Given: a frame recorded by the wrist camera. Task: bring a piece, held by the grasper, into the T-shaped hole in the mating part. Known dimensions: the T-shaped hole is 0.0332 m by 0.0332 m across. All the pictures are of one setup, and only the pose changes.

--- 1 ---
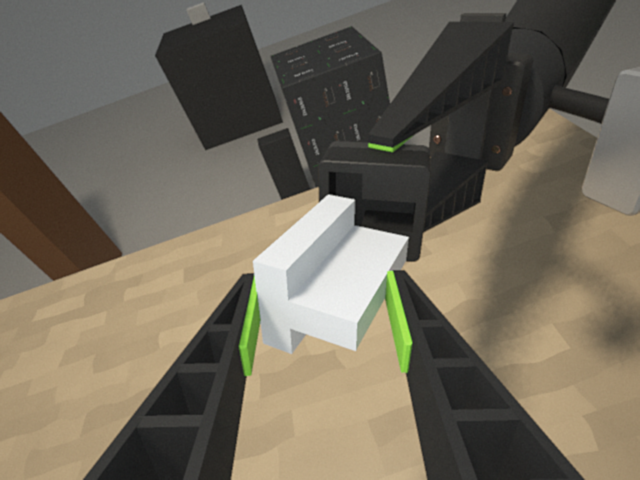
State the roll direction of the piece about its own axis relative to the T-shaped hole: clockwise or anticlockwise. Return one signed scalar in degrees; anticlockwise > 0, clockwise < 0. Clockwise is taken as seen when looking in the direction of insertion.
0

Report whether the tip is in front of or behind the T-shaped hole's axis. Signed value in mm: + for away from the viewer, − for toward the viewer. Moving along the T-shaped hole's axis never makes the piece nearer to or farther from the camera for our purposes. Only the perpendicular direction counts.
3.9
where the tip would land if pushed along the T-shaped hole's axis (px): (370, 223)
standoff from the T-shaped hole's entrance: 13.2 mm

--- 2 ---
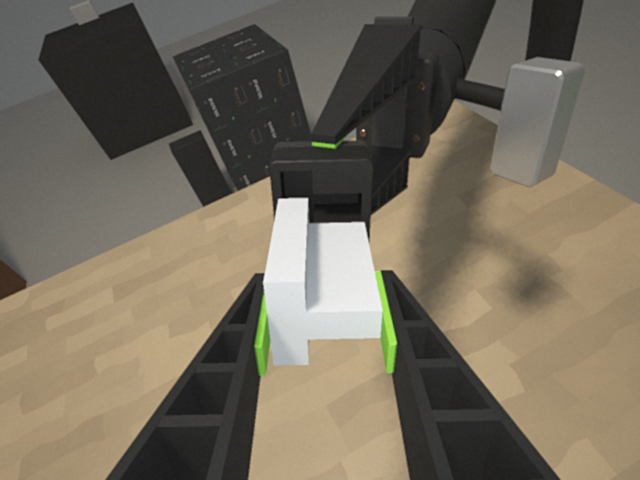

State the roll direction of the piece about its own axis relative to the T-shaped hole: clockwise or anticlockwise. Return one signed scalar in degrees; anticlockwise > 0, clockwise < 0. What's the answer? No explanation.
0

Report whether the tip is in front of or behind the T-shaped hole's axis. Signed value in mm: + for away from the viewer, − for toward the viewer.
0.0
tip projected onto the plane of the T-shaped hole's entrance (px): (322, 207)
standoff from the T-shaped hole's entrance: 22.3 mm

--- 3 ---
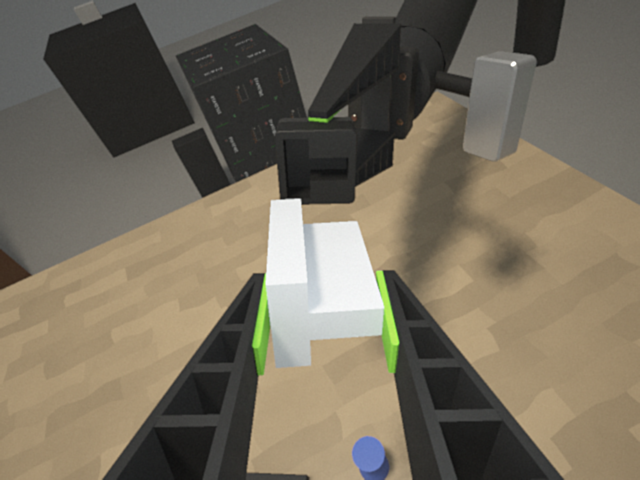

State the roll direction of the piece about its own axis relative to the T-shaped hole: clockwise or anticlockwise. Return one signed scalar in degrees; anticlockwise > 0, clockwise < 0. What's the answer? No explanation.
0

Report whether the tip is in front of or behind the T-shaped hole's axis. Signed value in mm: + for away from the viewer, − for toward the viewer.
-2.6
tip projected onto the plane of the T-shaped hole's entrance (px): (316, 164)
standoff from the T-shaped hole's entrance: 70.7 mm

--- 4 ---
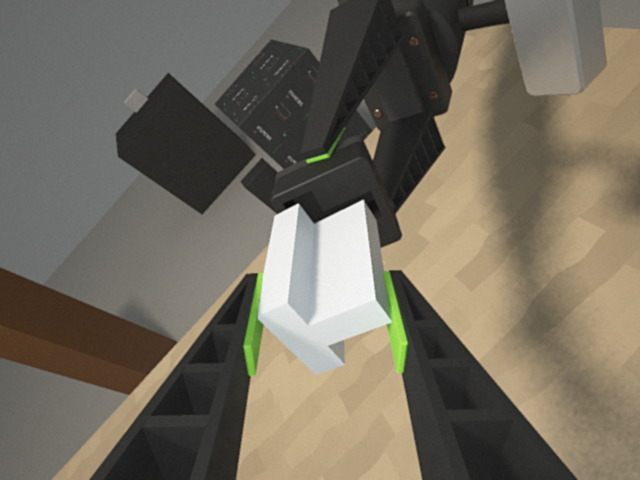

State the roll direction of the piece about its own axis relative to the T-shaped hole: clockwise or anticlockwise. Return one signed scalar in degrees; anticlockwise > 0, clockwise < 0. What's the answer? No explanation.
5

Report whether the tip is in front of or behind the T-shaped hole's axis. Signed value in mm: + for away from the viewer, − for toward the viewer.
-4.8
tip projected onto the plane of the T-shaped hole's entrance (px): (331, 210)
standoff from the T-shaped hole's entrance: 13.6 mm

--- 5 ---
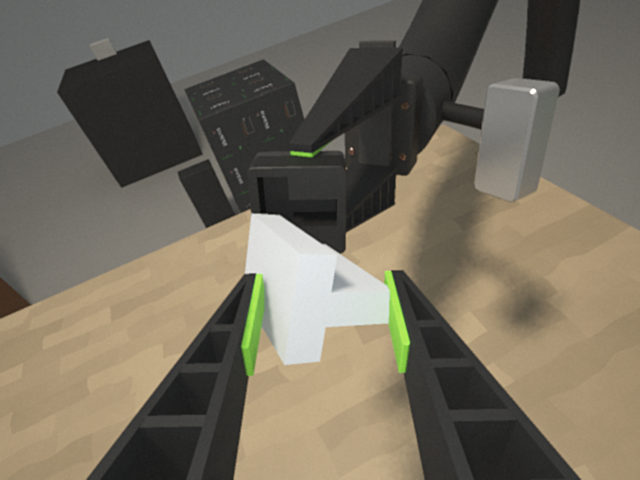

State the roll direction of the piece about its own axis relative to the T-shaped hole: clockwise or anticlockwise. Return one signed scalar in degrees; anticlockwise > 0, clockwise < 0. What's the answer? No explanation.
-13

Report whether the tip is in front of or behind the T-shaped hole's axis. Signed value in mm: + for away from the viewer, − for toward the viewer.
5.3
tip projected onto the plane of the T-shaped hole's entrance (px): (292, 223)
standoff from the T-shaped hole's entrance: 28.7 mm

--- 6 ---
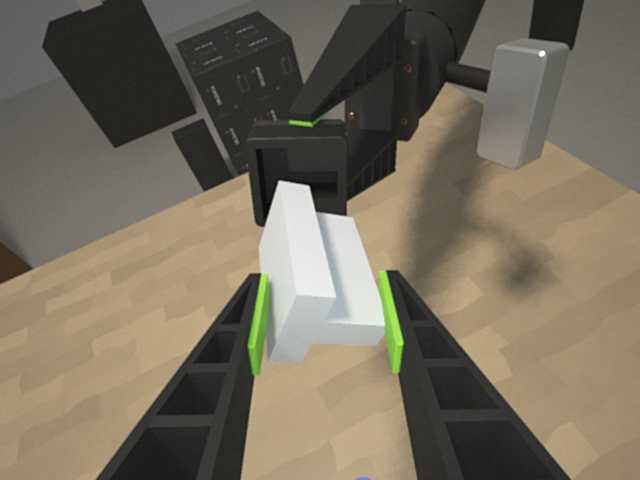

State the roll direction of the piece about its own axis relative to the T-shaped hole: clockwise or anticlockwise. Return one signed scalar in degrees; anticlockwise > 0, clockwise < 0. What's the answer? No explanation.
-19
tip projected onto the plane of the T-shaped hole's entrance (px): (311, 186)
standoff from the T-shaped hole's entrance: 30.0 mm

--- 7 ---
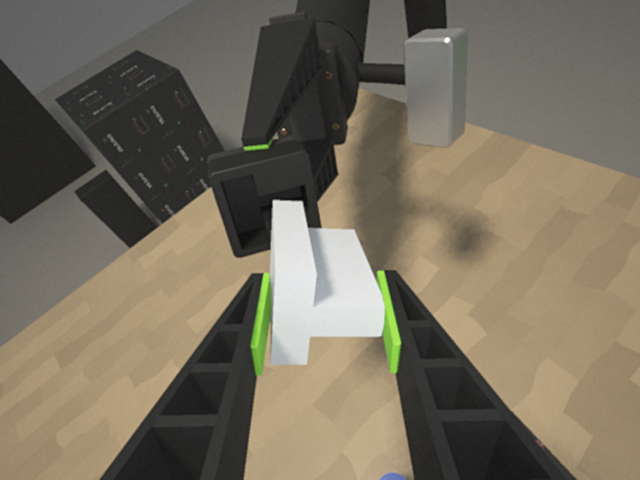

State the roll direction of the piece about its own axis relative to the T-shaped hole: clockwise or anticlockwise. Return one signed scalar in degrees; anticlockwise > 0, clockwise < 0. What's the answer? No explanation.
-15

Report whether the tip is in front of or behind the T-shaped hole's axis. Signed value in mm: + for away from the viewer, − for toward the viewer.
5.5
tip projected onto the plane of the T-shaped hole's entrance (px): (295, 208)
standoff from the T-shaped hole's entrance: 28.3 mm

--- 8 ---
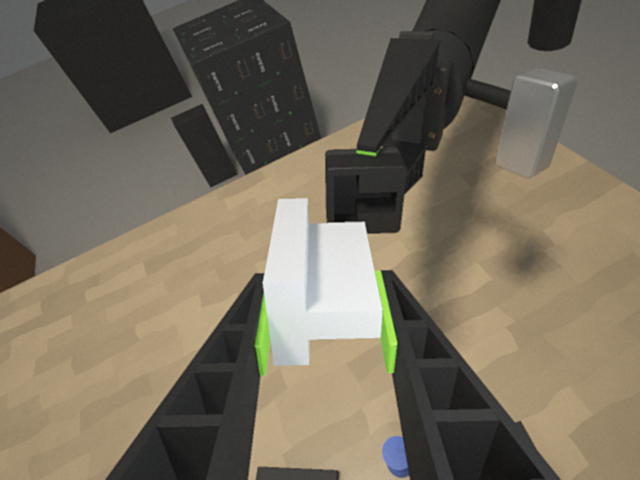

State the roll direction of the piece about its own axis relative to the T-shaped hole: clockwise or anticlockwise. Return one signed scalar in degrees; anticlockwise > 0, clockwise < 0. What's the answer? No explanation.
0

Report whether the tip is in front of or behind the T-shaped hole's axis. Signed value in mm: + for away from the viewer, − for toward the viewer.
-27.1
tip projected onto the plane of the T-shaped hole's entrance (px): (319, 162)
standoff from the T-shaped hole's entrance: 62.6 mm
